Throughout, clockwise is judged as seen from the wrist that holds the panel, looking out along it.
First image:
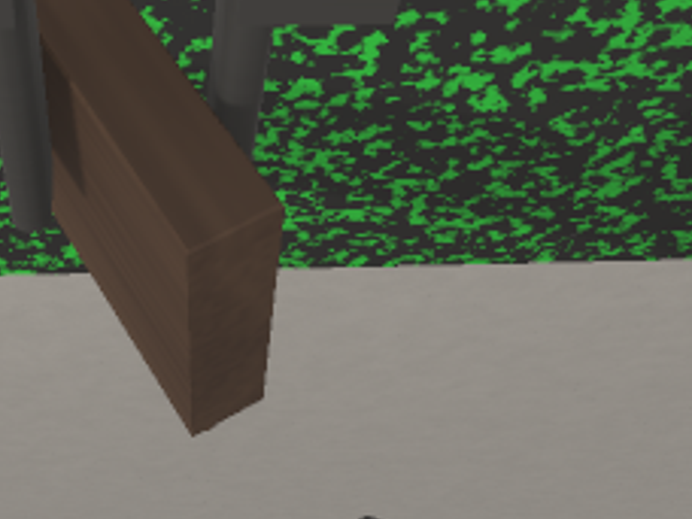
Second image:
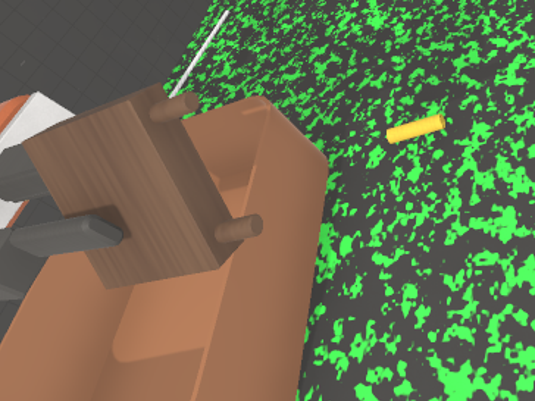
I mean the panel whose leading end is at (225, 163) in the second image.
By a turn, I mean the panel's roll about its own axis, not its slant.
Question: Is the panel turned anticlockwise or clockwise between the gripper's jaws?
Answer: Anticlockwise
